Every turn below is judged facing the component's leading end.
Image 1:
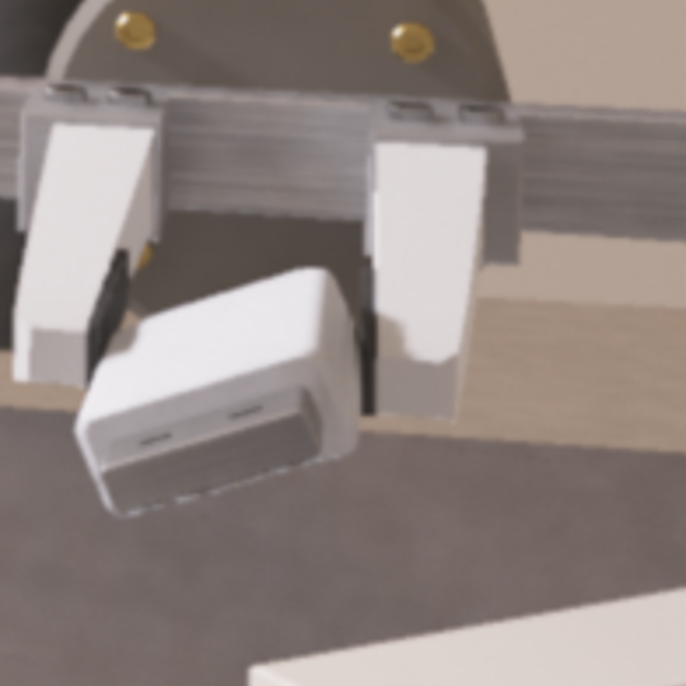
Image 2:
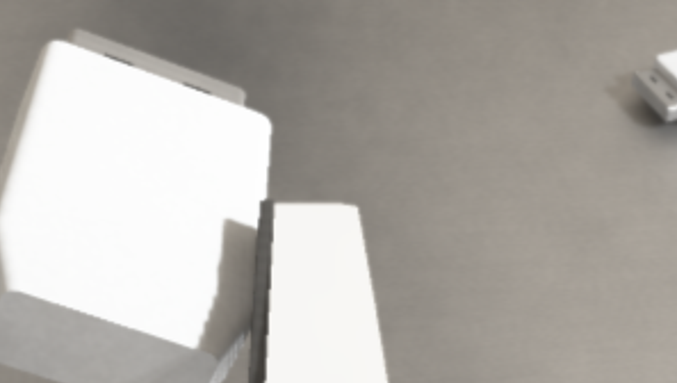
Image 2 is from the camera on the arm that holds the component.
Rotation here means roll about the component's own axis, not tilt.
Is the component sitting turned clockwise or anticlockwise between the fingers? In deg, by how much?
23.4° anticlockwise
